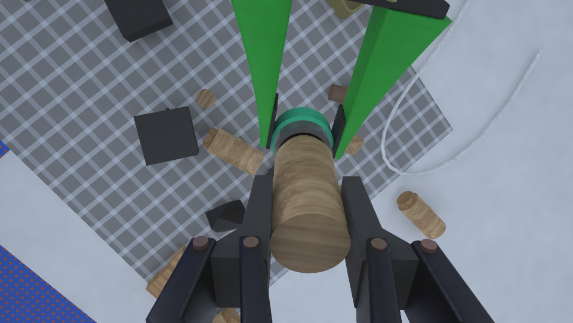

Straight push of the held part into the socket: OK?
Yes. It's lined up and straight, so guide it straight in.
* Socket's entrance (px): (302, 154)
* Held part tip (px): (303, 154)
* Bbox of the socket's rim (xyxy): [279, 133, 326, 174]
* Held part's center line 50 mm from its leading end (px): (308, 219)
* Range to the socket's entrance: 18.0 cm
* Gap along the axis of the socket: 0.2 mm
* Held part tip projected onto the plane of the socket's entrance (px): (303, 154)
